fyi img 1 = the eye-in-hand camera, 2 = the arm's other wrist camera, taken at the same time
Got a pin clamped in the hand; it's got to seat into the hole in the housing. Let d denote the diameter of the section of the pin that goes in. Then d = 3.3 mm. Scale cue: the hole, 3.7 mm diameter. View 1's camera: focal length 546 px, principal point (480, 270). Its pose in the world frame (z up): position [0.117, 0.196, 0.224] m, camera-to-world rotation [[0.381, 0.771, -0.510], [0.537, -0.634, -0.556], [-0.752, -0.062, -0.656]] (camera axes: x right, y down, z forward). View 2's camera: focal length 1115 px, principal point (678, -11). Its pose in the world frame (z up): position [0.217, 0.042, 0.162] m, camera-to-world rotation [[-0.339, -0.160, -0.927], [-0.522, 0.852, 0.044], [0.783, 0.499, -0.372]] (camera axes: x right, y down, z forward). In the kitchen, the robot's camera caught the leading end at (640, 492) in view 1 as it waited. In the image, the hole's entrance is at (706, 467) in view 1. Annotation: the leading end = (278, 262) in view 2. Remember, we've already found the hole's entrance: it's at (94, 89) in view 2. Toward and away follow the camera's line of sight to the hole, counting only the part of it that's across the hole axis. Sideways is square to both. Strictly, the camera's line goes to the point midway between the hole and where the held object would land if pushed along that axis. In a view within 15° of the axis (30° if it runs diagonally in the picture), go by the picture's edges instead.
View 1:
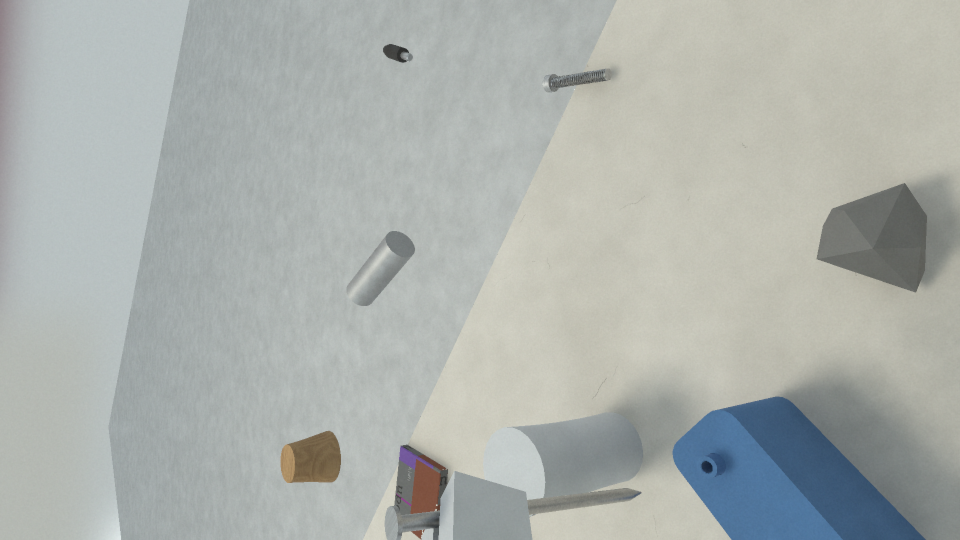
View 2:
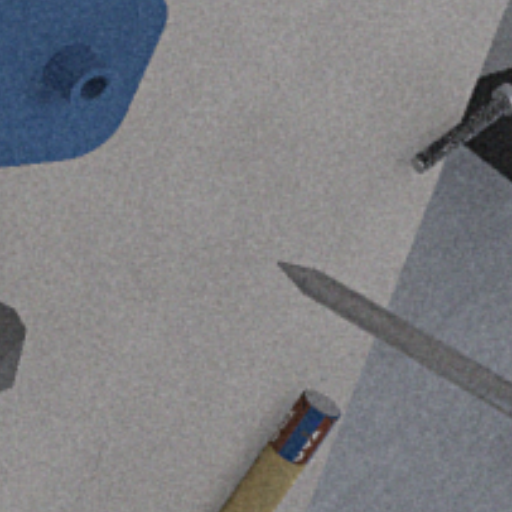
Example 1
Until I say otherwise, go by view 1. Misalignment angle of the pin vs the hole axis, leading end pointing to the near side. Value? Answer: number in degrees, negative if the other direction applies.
+8
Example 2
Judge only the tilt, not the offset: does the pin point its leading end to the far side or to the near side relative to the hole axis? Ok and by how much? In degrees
near side, 8°
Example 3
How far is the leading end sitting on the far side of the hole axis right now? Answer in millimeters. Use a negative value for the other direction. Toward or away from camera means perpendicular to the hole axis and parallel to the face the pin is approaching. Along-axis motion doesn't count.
-0.5
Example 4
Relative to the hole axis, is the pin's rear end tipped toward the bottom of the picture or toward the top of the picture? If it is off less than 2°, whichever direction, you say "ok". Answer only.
up
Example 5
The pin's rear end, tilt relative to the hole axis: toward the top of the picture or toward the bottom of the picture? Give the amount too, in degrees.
up, 8°
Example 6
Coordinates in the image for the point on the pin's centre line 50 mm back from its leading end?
(480, 513)
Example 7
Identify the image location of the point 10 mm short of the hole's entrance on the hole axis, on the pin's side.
(690, 473)
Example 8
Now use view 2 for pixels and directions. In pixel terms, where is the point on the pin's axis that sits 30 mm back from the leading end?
(492, 388)
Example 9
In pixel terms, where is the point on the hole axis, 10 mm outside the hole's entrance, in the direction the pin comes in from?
(140, 130)
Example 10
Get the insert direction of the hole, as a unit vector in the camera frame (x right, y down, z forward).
[-0.78, -0.50, 0.37]
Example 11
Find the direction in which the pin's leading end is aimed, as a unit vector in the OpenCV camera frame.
[-0.88, -0.42, 0.22]
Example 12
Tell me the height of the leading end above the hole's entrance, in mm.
37.9 mm
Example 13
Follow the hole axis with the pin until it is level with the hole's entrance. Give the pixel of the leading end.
(90, 91)
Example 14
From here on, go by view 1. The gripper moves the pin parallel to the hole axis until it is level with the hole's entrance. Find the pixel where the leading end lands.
(708, 467)
